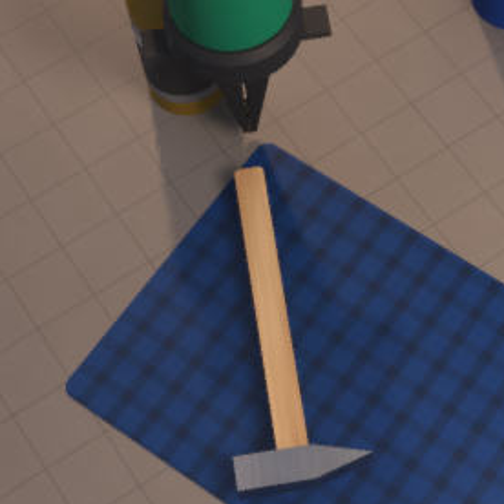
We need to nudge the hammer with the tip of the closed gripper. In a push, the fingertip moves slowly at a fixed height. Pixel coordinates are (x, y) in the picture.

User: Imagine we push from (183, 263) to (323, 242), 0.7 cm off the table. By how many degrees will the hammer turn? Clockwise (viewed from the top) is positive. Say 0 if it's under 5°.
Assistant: 22
